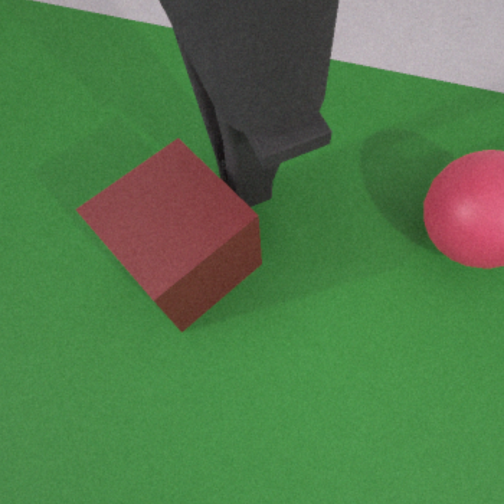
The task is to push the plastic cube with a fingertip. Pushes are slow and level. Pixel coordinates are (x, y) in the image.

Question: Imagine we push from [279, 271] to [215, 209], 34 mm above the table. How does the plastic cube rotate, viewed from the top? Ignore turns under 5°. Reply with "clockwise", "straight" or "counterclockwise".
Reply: counterclockwise
